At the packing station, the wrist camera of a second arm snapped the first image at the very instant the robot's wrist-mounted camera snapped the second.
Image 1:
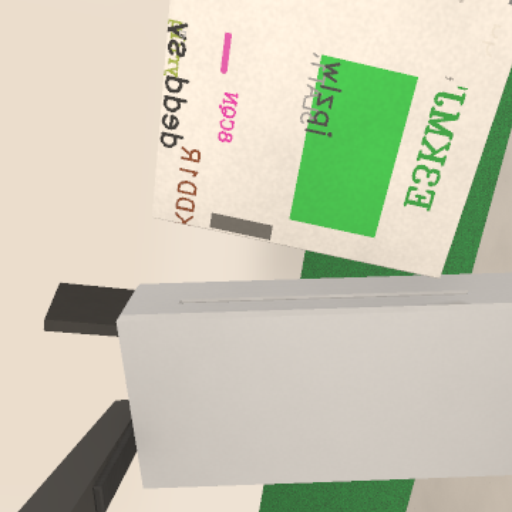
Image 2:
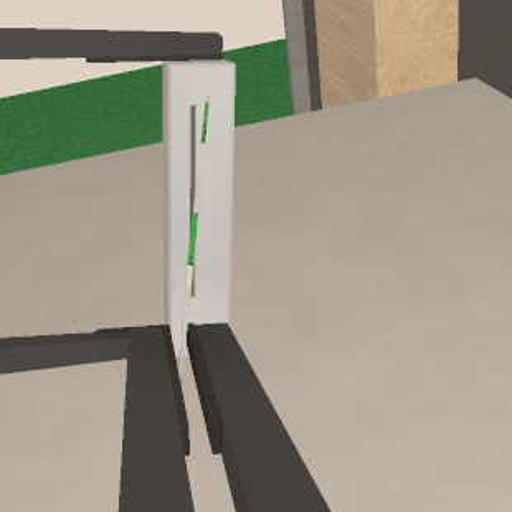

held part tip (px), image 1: (297, 247)
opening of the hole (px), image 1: (325, 296)
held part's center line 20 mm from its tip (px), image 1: (320, 140)
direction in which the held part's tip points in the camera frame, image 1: [-0.20, 0.83, 0.51]
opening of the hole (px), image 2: (192, 205)
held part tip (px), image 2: (198, 194)
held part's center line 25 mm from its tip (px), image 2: (194, 238)
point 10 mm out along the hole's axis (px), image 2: (195, 213)
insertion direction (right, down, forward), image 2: [0.00, -0.31, 0.95]
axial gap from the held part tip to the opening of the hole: 9.5 mm
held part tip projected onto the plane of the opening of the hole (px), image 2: (195, 187)
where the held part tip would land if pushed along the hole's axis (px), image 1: (299, 295)
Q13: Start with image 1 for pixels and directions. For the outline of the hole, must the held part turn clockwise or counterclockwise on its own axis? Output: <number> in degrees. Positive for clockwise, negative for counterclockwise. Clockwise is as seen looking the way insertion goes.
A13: -4
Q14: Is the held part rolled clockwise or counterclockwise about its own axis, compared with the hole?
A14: clockwise
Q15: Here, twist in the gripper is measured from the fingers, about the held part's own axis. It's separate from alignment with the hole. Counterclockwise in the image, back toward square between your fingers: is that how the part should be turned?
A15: Yes
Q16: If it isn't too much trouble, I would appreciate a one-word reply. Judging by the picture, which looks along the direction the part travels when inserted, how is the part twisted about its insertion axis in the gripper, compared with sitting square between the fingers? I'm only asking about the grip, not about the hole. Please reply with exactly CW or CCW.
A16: CW
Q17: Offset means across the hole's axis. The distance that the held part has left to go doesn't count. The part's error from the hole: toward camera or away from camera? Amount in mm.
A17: Away from camera, 0.8 mm.
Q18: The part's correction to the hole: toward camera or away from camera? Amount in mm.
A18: Toward camera, 0.8 mm.
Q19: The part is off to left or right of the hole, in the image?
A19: Left
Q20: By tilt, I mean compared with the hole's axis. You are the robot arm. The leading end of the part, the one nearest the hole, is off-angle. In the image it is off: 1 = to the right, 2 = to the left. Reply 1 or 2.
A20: 2
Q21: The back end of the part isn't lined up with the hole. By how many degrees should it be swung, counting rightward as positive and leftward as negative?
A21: -13°
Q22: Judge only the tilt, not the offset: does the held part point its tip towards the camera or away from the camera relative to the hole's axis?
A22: away
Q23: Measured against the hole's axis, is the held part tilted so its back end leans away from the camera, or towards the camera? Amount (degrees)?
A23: 7° towards
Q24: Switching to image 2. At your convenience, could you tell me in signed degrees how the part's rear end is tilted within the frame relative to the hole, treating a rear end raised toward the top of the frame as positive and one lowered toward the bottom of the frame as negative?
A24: -13°
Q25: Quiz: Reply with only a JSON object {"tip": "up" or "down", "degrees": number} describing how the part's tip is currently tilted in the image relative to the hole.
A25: {"tip": "up", "degrees": 13}
